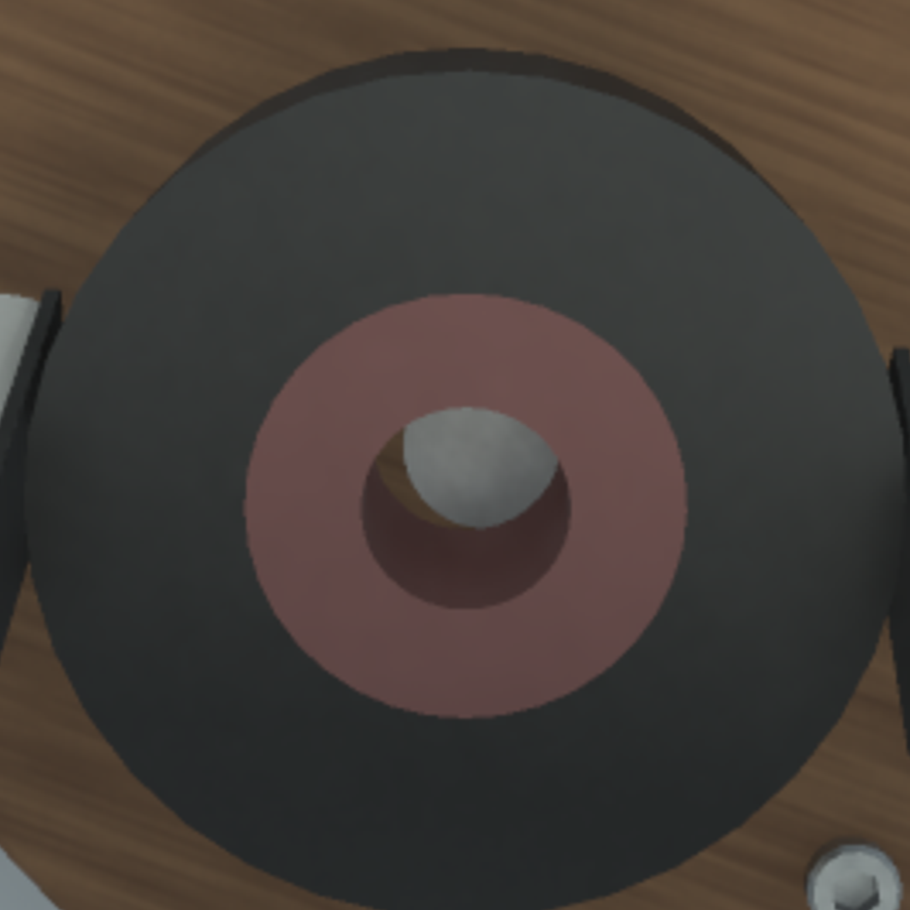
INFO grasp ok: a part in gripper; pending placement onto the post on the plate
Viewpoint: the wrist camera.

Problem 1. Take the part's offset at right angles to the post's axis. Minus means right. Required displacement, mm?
-1 mm

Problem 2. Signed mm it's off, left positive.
1 mm

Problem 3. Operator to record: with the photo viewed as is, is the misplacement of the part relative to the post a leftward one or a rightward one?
Leftward

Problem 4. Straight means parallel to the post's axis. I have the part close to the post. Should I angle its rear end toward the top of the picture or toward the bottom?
Top

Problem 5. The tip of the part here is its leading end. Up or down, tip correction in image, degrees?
Down 7°

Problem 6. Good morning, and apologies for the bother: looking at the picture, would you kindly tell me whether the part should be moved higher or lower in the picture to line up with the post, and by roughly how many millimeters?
Lower, by 1 mm

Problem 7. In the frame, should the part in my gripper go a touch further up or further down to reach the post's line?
down
